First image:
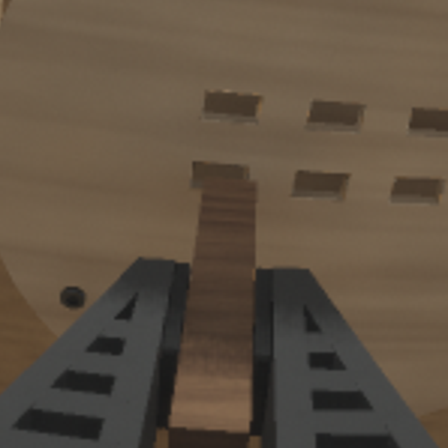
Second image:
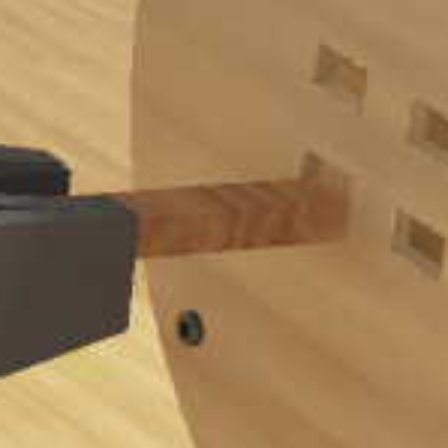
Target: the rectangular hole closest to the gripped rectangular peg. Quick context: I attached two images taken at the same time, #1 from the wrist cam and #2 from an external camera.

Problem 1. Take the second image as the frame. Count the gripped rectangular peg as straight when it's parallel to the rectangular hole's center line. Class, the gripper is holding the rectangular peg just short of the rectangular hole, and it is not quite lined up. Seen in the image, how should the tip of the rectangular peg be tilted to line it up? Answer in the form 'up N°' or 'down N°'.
up 6°

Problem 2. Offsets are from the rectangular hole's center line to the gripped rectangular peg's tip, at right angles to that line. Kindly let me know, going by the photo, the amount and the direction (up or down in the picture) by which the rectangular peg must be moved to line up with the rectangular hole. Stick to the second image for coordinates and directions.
Up, 3 mm

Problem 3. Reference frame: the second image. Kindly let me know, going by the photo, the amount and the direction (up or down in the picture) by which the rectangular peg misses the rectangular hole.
Down, 3 mm

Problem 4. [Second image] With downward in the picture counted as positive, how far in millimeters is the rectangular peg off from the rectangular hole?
+3 mm

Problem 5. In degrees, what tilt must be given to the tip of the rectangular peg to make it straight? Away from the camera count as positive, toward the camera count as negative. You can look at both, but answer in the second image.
+4°

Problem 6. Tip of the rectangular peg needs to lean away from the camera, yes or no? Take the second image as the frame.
Yes

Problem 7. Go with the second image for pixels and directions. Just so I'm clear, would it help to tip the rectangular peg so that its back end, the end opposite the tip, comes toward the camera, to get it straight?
Yes

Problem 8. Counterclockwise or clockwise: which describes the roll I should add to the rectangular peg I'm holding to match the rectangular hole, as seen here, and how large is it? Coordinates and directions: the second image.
Clockwise, 5°.

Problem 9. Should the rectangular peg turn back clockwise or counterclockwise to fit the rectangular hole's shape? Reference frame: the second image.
clockwise
